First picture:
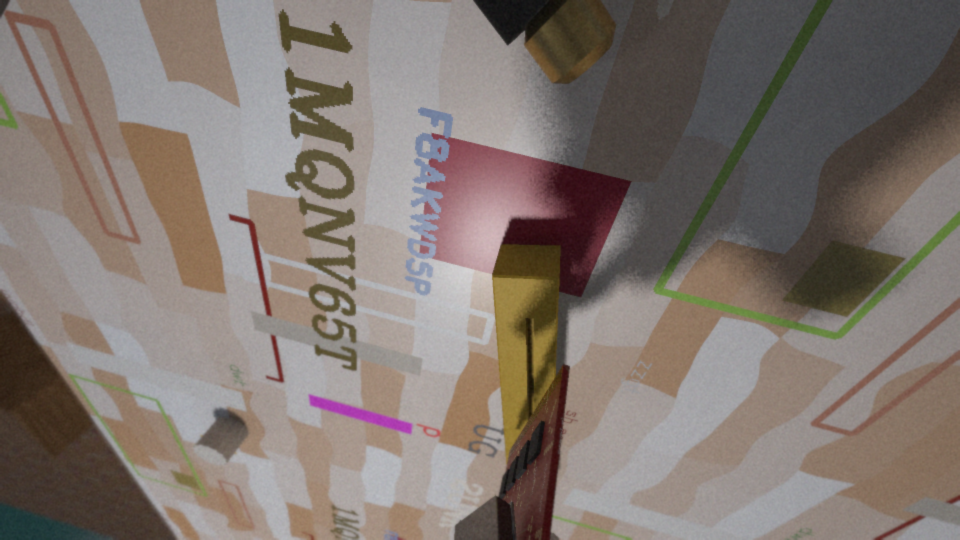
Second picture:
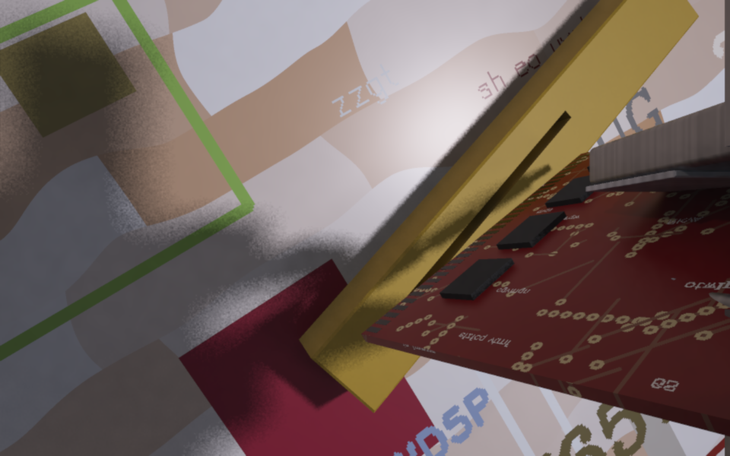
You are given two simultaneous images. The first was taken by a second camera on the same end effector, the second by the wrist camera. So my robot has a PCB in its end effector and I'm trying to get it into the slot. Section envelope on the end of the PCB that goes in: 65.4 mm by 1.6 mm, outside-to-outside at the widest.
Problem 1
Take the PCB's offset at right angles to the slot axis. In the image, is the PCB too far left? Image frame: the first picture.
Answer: No
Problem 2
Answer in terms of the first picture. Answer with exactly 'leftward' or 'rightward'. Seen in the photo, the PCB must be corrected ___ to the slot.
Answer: leftward
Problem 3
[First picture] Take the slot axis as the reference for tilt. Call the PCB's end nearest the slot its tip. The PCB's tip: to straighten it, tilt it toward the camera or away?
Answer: Away, by 12°.
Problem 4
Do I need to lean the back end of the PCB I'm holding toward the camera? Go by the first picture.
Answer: Yes.
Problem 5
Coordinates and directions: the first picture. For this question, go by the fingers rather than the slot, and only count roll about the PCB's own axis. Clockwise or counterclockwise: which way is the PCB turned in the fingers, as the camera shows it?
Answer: counterclockwise
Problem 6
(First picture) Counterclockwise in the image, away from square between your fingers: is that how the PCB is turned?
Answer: Yes
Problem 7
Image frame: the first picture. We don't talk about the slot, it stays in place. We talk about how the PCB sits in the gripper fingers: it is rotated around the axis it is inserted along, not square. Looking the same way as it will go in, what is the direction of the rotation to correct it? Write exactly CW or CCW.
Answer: CW
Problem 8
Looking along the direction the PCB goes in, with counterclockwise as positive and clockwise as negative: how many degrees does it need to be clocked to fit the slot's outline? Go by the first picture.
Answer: 15°
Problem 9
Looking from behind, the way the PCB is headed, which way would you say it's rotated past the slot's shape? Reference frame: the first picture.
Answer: Clockwise.
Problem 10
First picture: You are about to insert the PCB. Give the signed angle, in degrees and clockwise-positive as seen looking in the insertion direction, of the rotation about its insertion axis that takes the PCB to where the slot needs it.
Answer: -15°
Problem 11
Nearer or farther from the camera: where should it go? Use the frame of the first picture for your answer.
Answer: farther
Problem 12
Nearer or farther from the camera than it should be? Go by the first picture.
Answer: nearer
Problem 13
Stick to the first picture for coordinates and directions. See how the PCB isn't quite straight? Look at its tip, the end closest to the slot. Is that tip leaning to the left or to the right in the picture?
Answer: Right
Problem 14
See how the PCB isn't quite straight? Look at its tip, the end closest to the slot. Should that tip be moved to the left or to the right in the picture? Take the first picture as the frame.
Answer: Left
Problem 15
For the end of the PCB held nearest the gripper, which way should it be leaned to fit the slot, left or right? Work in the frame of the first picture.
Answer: right
